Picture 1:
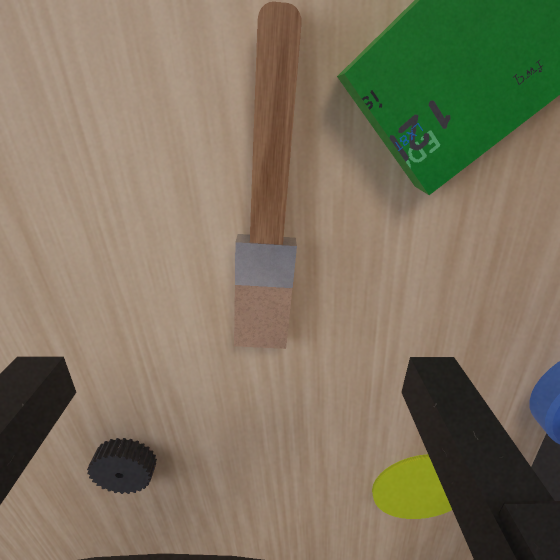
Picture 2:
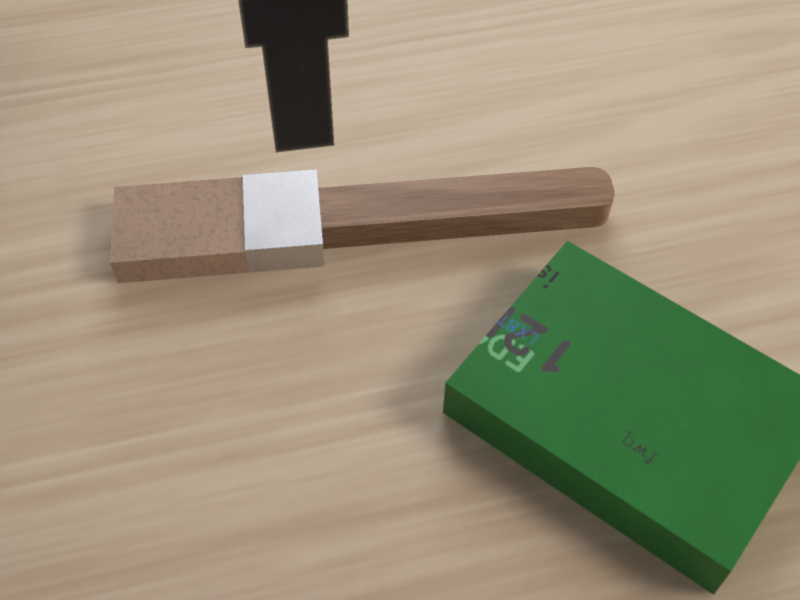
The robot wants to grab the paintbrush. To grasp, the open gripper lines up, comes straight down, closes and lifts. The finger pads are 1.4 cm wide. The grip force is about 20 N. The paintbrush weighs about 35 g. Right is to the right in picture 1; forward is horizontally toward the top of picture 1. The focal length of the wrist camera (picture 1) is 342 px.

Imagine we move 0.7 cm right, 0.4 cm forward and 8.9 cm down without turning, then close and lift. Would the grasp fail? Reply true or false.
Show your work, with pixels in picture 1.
Open fingertips: (170, 248) and (361, 250)
Their height above the table: 1.5 cm
Way in: clear.
Between the pads: nothing. They close 0.2 cm short of it.
Answer: true

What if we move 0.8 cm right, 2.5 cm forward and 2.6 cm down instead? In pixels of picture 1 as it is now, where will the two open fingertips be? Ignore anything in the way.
(116, 262) and (415, 265)

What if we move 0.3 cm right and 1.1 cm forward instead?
(73, 344) and (421, 345)

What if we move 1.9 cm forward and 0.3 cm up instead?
(46, 329) and (419, 330)
